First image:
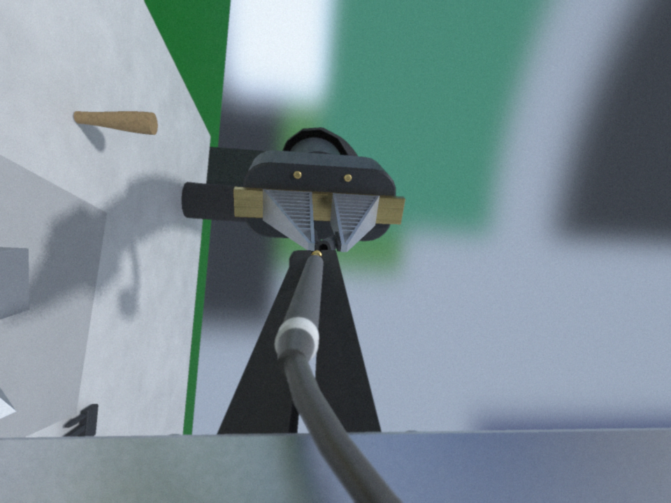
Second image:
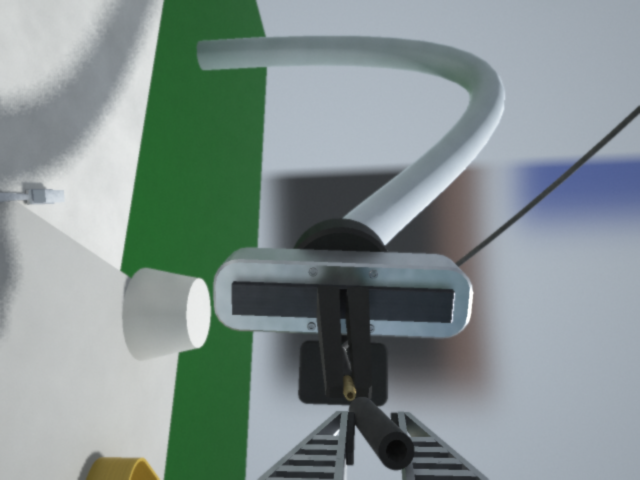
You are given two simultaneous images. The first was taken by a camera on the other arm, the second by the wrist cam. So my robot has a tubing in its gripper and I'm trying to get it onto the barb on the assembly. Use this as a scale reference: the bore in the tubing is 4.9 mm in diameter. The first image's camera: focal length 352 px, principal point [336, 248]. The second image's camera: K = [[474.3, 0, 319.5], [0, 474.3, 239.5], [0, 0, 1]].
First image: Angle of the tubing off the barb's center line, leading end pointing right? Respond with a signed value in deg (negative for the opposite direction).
-7.2
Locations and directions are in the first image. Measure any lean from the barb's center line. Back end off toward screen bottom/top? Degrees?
Toward screen bottom, 1.9°
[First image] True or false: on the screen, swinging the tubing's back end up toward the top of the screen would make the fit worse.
False
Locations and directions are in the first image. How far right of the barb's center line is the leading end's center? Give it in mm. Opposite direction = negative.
2.6
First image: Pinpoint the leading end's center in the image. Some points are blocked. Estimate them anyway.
[323, 248]
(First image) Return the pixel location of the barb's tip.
[316, 254]
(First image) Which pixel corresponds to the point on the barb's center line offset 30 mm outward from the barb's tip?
[318, 246]
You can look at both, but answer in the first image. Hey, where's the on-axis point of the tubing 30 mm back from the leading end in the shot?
[330, 244]
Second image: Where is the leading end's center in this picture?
[361, 410]
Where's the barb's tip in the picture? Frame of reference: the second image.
[350, 395]
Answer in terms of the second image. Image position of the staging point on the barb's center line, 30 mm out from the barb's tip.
[356, 420]
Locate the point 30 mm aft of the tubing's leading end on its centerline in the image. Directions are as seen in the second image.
[386, 439]
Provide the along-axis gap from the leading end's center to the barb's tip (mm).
17.7 mm
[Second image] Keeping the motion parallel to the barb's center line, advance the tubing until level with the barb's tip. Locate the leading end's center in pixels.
[357, 397]
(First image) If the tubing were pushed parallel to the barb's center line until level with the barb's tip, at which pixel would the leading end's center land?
[322, 253]
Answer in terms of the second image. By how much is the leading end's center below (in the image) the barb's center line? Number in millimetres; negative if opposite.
0.5
